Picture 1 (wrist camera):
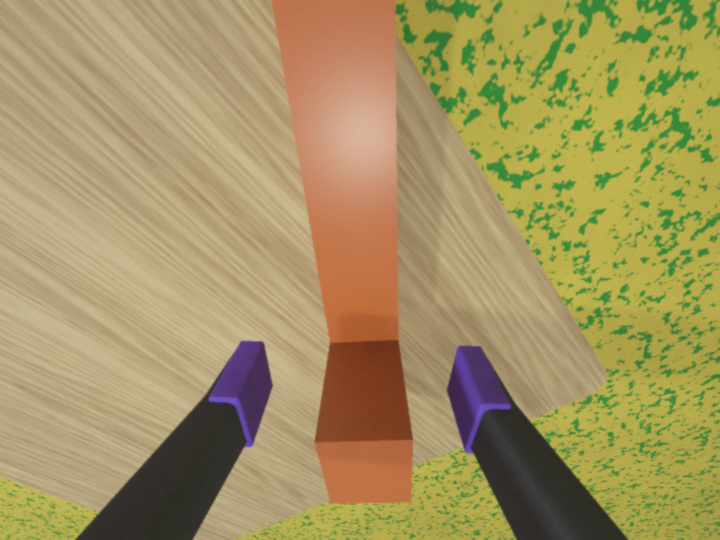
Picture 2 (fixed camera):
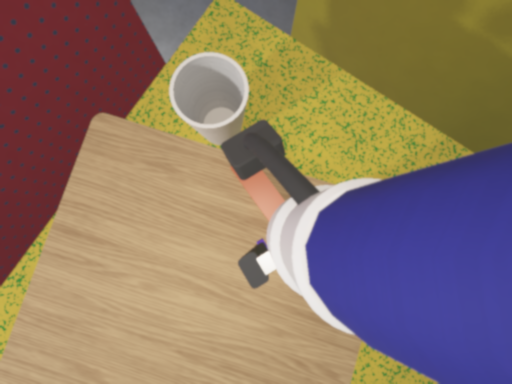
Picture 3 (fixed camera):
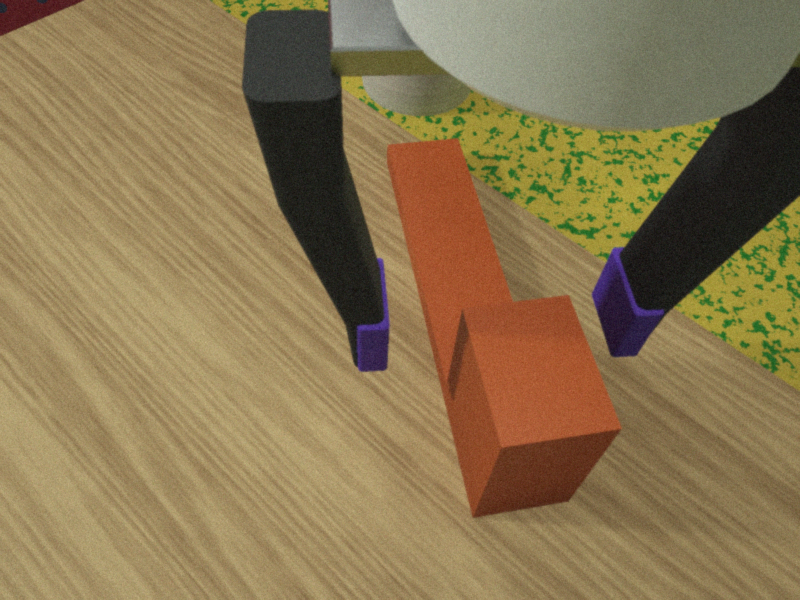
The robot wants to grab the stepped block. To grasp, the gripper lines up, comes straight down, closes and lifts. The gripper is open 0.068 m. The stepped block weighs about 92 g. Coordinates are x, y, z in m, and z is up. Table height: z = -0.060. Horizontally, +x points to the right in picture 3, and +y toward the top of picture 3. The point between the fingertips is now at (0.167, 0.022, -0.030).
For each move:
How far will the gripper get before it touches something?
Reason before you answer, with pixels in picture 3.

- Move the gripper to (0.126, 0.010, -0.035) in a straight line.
Path of the gripper's tip: (493, 330) to (359, 368)
Height above the table: 0.030 m to 0.025 m
After 0.018 m, a finger hits the stepped block at (556, 369).
Answer: About 0.018 m
